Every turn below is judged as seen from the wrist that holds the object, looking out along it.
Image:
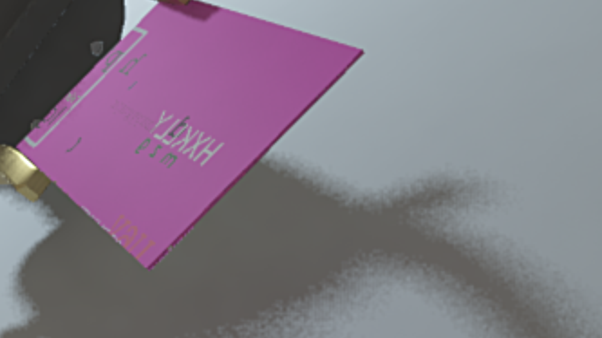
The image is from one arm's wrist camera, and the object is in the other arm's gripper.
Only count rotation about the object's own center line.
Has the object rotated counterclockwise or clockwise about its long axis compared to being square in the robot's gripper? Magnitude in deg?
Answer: Counterclockwise, 7°
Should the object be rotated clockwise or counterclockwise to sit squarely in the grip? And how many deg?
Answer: Clockwise, 7°
